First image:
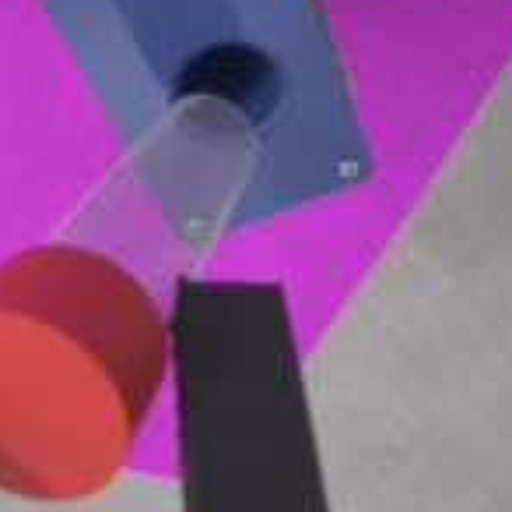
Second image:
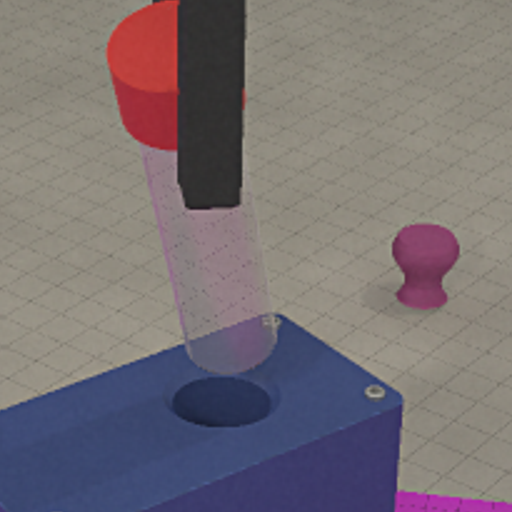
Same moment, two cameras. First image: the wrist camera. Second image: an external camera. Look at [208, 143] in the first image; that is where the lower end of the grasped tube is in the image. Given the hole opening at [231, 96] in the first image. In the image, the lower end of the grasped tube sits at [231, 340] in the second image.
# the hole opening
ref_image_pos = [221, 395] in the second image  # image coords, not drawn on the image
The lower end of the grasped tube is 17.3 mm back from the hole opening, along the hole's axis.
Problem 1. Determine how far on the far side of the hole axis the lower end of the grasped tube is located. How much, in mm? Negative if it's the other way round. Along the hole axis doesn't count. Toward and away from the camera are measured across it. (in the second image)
-6.1
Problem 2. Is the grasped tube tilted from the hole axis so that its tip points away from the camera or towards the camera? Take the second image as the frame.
Away
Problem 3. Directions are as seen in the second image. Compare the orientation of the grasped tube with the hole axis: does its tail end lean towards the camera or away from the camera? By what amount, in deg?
21° towards
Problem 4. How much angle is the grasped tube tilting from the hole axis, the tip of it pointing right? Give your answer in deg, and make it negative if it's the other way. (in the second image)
+8
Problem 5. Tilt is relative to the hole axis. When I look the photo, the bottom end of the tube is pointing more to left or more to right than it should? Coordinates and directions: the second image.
right
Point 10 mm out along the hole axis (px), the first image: [237, 121]
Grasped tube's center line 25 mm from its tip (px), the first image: [173, 192]
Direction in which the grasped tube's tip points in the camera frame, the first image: [0.33, -0.47, 0.82]
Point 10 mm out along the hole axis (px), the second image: [222, 355]
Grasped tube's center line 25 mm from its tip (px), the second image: [215, 262]
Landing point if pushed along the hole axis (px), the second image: [229, 410]
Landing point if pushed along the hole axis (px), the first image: [199, 98]
